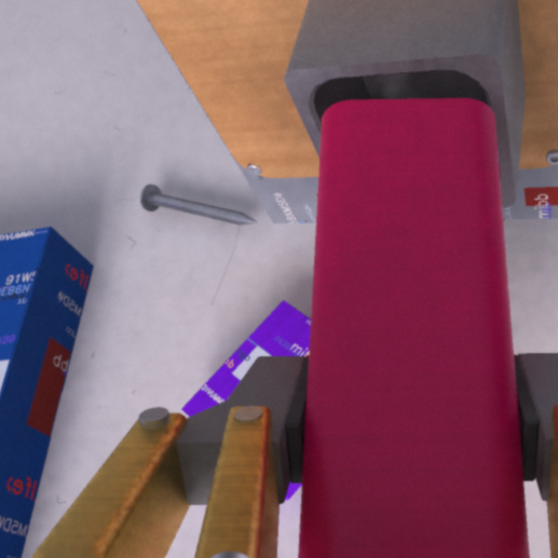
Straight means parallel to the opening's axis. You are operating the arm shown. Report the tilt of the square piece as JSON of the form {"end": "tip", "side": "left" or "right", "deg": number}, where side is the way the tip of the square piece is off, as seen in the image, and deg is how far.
{"end": "tip", "side": "left", "deg": 9}

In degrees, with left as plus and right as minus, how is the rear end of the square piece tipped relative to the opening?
-9°

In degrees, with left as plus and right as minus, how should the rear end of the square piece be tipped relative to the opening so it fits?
+9°

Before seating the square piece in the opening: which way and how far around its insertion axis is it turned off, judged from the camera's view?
clockwise 12°

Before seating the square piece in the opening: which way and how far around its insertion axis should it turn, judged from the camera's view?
counterclockwise 12°

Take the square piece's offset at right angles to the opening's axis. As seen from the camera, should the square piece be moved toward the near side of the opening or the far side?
far

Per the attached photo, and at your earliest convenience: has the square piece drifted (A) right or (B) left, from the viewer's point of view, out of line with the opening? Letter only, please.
A

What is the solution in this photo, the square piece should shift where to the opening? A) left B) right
A
